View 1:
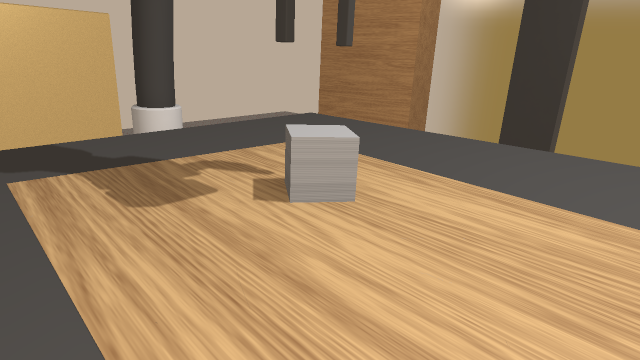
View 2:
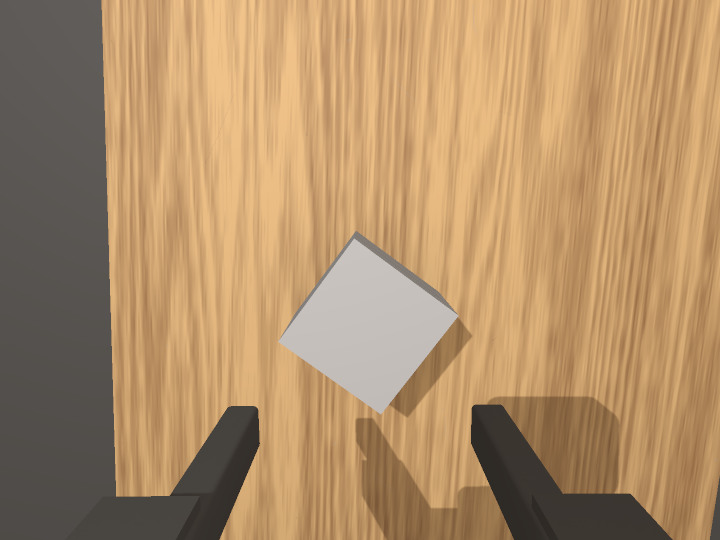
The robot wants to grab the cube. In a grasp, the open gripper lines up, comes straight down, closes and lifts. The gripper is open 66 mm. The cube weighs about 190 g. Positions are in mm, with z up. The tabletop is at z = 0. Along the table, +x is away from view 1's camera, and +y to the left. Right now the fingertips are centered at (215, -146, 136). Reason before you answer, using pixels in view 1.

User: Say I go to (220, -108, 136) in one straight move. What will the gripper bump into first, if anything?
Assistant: Path of the gripper's tip: (316, 44) to (275, 42)
Height above the table: 136 mm to 136 mm
Nothing is in the way.
Answer: Nothing
